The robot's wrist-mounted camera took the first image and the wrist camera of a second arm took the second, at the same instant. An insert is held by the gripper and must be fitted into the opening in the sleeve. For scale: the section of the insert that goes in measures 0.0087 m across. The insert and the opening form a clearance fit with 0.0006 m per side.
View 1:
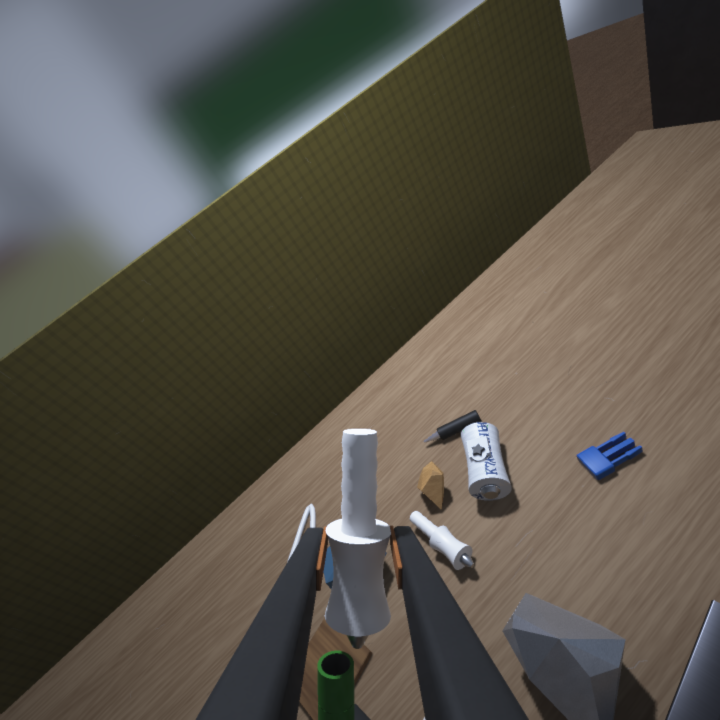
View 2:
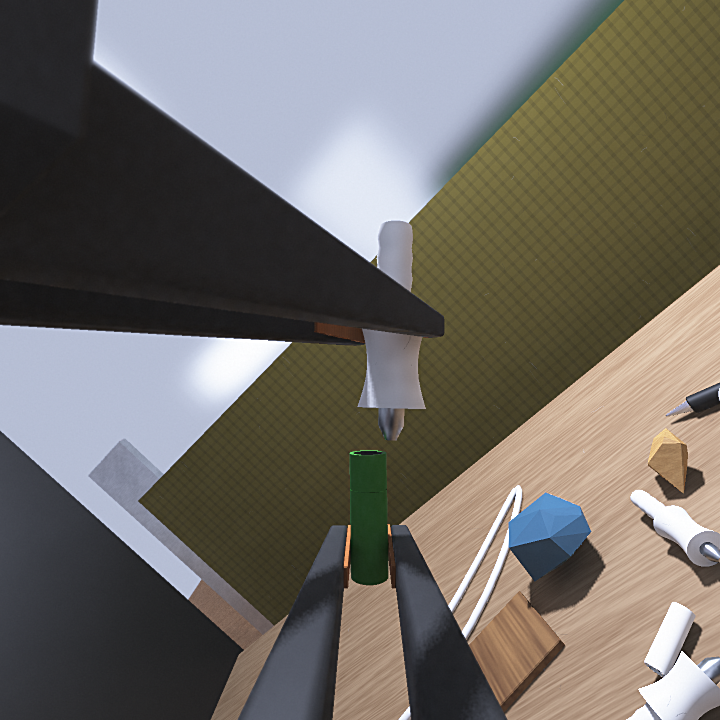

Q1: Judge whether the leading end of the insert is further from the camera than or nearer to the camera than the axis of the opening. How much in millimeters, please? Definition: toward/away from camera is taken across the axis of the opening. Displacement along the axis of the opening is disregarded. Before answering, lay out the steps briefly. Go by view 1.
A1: View 1: tip at (357, 645), opening at (335, 664)
View 2: tip at (390, 440), opening at (367, 452)
Let g be the gap along the axis, d the offset away from view 1's camera, and s the offset to the right in view 1
s ≈ 7.5 mm
In view 1 it looks 4.9 mm out along the axis: 0.78 g + 0.62 d - 0.02 s = 4.9
In view 2 it looks 4.1 mm out along the axis: 0.99 g + 0.11 d - 0.07 s = 4.1
Solving: g = 4.4 mm, d = 2.6 mm
Answer: further, 2.6 mm
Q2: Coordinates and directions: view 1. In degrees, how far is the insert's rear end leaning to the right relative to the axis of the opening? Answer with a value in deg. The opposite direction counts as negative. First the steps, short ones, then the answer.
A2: Tip at (357, 645)
50 mm back along its center line: (359, 500)
If it were straight, that would be at (355, 503)
The difference has a component of 3.6 px to the right
At about 2.89 px/mm, that's 3.6 / 2.89 = 1.2 mm
Its rear end leans asin(1.2 / 50) = 1° that way, so its tip points to the left
Answer: 1
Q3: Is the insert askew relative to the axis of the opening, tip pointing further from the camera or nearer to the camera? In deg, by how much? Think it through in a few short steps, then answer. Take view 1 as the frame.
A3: If it were straight, the insert would be seen about 53° from end-on
It's seen about 56° from end-on
Its rear end leans 56 - 53 = 3° further from the camera, so its tip points nearer to the camera
Answer: nearer, 3°
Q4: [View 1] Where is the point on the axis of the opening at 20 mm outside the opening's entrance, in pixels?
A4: (334, 606)
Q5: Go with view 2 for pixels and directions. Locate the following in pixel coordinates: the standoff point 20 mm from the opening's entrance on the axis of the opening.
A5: (367, 393)
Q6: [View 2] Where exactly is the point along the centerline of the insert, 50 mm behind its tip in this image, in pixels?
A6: (393, 294)
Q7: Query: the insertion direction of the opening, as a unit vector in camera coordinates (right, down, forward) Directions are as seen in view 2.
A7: [0.01, 1.00, -0.09]
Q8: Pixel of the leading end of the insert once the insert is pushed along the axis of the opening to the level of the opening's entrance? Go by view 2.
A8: (390, 453)
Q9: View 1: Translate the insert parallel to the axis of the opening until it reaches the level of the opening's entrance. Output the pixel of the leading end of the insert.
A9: (357, 657)
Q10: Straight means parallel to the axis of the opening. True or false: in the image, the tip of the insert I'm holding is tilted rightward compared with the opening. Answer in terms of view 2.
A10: False
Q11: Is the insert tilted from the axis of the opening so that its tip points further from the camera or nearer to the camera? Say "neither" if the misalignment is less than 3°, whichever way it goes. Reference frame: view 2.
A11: neither
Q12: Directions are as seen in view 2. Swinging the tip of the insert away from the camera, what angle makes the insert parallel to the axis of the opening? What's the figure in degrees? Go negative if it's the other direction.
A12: 1
